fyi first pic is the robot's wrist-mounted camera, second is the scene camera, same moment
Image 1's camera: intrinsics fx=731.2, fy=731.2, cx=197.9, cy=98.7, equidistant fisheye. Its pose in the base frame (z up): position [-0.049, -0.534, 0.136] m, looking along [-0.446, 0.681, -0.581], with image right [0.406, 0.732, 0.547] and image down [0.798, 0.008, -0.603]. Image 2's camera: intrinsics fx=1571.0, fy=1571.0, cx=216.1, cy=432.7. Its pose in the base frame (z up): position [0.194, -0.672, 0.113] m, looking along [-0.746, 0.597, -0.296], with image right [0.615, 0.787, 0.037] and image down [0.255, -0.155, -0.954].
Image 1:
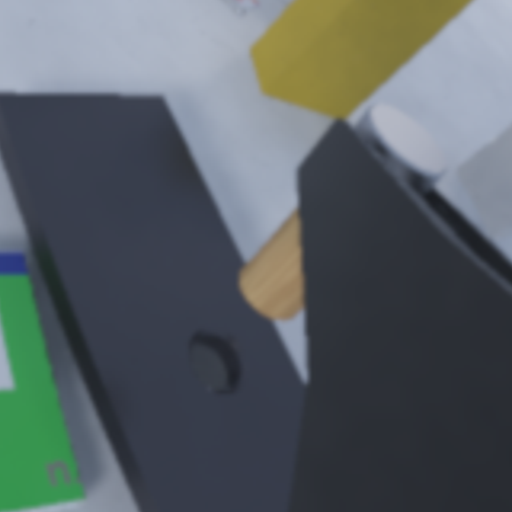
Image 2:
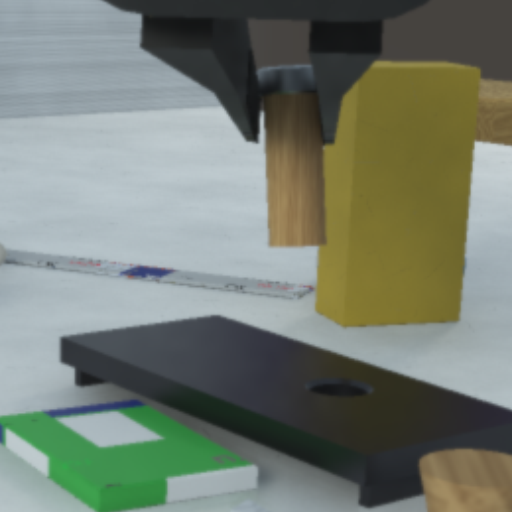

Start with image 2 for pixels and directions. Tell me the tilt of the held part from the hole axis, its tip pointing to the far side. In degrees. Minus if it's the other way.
-8
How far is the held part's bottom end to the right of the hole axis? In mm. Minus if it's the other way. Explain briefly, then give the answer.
Tip at (297, 245), hole at (338, 387)
Gap along the axis ≈ 34.6 mm
Pushed straight in, it lands at (290, 391)
Its miss has a component of 48.4 px left
Scale that way ≈ 4.23 px/mm
Offset = 48.4 / 4.23 = 11.4 mm
Answer: -11.4
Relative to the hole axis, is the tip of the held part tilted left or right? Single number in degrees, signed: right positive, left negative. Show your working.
Tip at (297, 245)
30 mm back along its center line: (292, 112)
If it were straight, that would be at (304, 112)
The difference has a component of 12.3 px left
At about 4.46 px/mm, that's 12.3 / 4.46 = 2.8 mm
Its back end leans asin(2.8 / 30) = 5° that way, so its tip points right
Answer: +5
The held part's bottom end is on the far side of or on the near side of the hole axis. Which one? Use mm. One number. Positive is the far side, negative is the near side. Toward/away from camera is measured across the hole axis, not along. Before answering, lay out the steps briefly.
Image 2: tip at (297, 245), hole at (338, 387)
Image 1: tip at (270, 291), hole at (219, 360)
Let g be the gap along the axis, d the offset away from image 2's camera, and s the offset to the right in image 2
s ≈ -11.4 mm
In image 2 it looks 31.7 mm out along the axis: 0.96 g + 0.26 d = 31.7
In image 1 it looks -5.5 mm across the axis (down is positive): -0.6 d + 0.8 s = -5.5
Solving: g = 34.7 mm, d = -6.0 mm
Answer: -6.0
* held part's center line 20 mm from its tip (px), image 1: (335, 220)
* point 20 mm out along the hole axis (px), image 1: (274, 324)
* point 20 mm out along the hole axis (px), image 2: (343, 305)
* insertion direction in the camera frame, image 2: [-0.04, 0.95, 0.30]
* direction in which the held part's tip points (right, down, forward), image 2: [0.04, 0.99, 0.16]
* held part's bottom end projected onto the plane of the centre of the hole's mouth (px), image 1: (170, 360)
